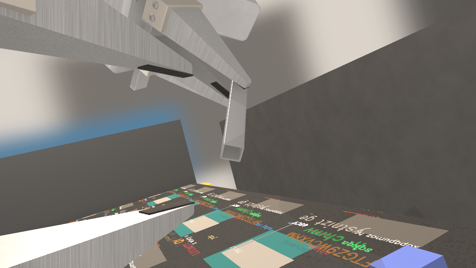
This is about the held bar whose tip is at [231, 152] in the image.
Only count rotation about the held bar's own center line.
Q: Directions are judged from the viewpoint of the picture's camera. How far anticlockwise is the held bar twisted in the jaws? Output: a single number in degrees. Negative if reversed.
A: 13
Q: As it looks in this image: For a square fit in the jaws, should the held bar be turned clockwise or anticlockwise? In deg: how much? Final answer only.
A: 13° clockwise
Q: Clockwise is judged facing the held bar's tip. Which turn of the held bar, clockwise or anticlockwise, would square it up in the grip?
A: clockwise
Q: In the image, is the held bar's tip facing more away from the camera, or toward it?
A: toward
